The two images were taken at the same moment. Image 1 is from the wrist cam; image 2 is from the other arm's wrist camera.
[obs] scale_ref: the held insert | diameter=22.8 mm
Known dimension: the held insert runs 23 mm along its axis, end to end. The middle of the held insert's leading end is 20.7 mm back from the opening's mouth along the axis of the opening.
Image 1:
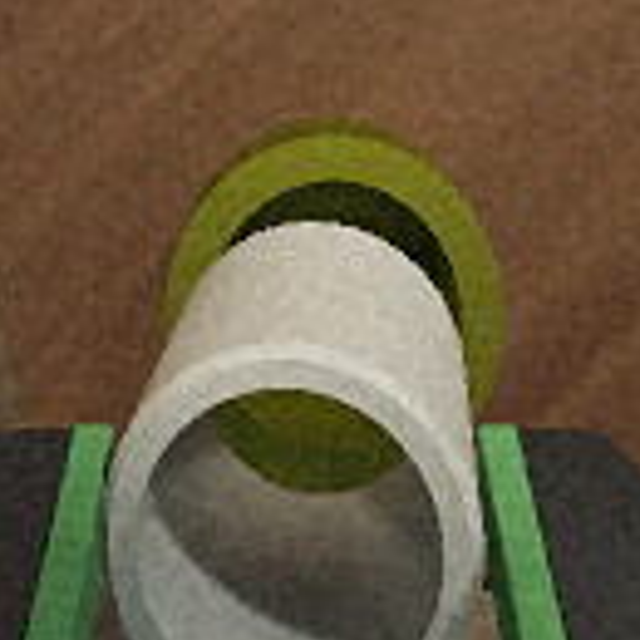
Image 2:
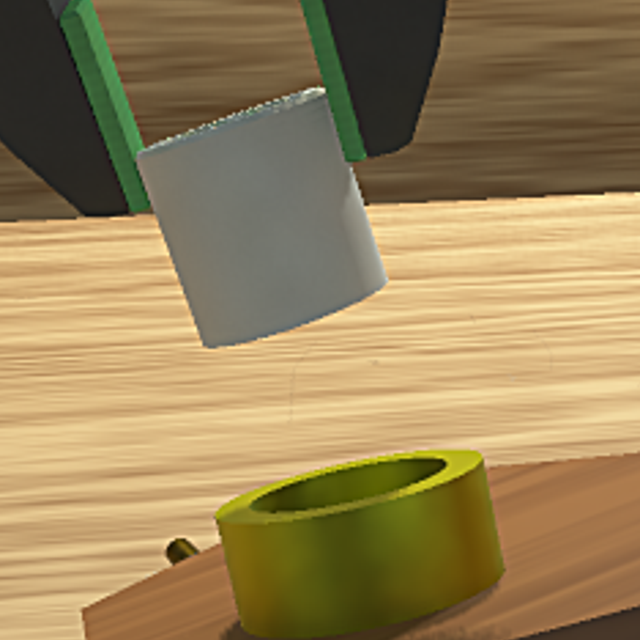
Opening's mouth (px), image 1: (334, 312)
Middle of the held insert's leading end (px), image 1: (316, 373)
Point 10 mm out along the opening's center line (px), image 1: (338, 346)
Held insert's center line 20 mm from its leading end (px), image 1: (292, 524)
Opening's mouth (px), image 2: (348, 484)
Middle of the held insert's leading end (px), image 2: (295, 312)
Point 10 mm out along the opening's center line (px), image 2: (329, 401)
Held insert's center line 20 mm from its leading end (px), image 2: (236, 142)
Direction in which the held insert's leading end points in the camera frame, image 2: [0.32, 0.89, 0.32]
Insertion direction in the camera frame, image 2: [0.21, 0.95, 0.24]
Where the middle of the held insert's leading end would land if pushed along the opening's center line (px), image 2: (333, 485)
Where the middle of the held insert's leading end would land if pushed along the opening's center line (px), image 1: (312, 297)
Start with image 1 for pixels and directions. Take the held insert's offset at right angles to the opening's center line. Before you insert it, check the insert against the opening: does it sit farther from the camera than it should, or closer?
Closer
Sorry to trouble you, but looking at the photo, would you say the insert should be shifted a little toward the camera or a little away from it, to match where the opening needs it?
away
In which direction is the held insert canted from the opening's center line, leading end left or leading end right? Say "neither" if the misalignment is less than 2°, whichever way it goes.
Right
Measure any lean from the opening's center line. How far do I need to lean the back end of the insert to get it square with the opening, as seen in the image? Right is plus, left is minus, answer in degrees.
6°
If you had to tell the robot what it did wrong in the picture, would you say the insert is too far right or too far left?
I'd say it's too far left.
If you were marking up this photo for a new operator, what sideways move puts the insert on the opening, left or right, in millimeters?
Right, 2 mm
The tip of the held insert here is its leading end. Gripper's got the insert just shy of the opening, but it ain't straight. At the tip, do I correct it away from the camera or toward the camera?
Away
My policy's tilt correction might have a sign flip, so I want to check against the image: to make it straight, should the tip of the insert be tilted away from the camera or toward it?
The tip should be tilted away from the camera.
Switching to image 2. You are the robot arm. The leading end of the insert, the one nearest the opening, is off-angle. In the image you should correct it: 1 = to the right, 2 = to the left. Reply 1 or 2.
2
